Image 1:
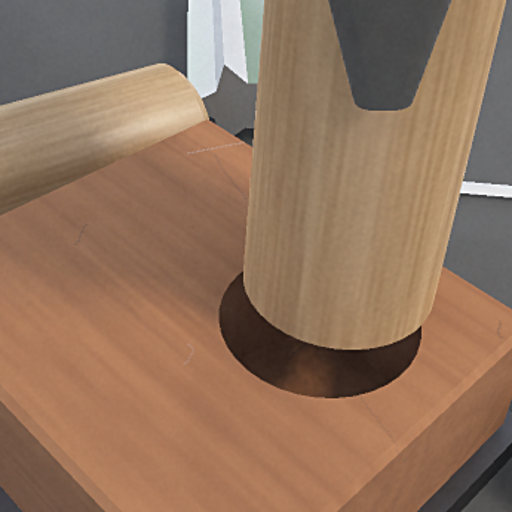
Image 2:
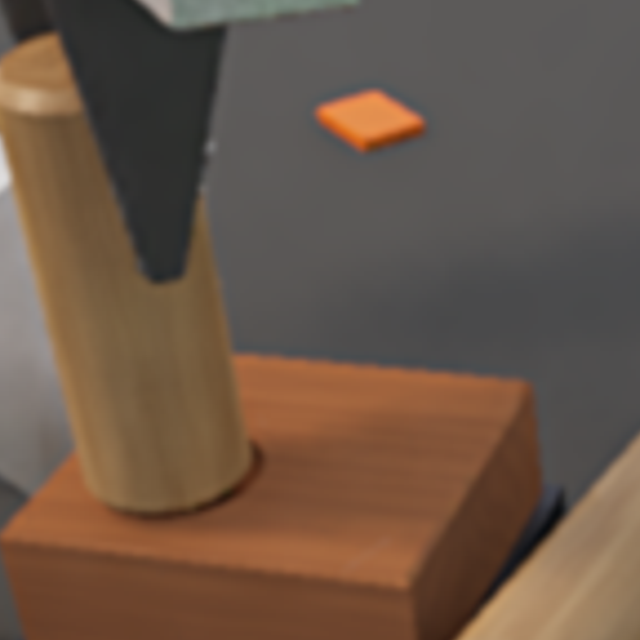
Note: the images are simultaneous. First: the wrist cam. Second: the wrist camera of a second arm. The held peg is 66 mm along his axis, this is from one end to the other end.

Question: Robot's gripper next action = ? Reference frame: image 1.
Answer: Shift the held peg 1.7 mm left and 3.8 mm closer to the camera. Then guide it straight in.
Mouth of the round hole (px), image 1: [320, 317]
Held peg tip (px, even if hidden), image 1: [337, 290]
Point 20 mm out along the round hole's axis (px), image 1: [336, 198]
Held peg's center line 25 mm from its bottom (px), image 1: [361, 134]
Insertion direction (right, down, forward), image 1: [-0.08, 0.81, 0.58]
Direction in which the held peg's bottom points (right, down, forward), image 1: [-0.08, 0.82, 0.56]
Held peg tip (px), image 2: [170, 475]
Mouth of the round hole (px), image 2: [178, 470]
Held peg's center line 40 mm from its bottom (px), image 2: [117, 236]
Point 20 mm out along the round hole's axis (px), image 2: [154, 356]
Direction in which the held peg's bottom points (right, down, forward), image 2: [0.05, 0.77, 0.63]
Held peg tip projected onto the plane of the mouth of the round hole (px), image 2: [172, 485]
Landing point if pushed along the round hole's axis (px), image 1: [335, 299]
